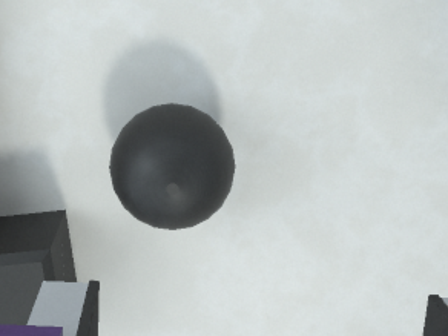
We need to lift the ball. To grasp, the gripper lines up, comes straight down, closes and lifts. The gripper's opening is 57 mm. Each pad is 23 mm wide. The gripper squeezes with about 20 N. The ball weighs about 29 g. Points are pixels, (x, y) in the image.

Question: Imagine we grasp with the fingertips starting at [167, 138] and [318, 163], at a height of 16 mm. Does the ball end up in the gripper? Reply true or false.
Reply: false
